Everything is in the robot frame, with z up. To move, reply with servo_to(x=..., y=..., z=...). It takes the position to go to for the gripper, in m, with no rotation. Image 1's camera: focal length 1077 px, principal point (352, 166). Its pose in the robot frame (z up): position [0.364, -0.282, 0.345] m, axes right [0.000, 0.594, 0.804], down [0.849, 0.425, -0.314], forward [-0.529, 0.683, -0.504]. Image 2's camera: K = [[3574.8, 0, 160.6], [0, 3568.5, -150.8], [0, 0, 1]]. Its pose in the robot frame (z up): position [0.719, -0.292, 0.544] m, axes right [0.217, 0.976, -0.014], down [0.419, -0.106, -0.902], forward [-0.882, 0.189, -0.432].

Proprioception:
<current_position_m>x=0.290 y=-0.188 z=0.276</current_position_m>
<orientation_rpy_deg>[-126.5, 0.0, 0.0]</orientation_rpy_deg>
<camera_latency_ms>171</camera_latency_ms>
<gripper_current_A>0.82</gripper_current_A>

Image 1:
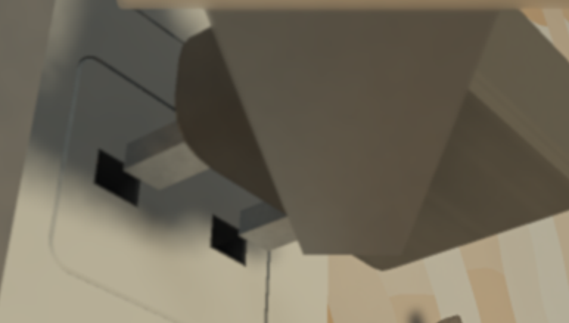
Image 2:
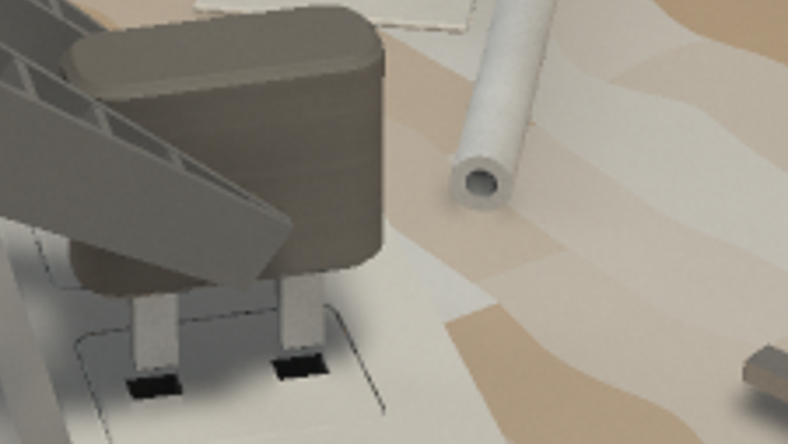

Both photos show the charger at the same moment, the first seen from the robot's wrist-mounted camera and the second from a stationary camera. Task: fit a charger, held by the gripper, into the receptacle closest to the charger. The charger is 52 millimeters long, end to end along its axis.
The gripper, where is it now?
x=0.290 y=-0.188 z=0.276
